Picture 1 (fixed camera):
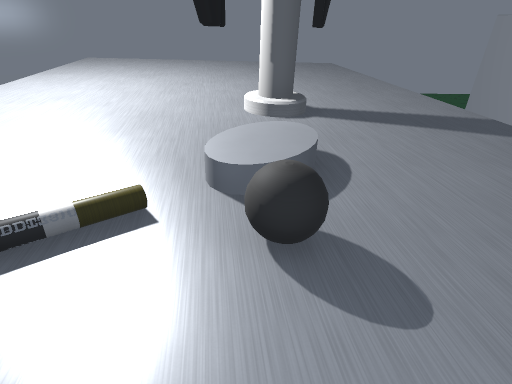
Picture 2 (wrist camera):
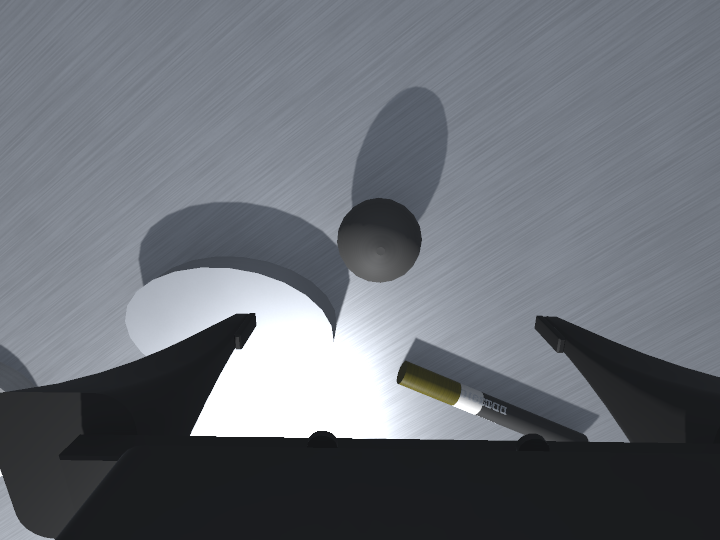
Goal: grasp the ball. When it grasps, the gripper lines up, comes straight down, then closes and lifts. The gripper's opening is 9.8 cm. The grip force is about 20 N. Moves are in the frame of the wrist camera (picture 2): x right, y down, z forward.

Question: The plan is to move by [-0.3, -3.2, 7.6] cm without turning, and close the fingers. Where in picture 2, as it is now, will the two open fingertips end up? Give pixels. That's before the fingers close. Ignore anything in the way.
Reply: [288, 243] and [467, 244]

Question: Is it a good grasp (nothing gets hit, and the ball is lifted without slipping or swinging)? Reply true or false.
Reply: true
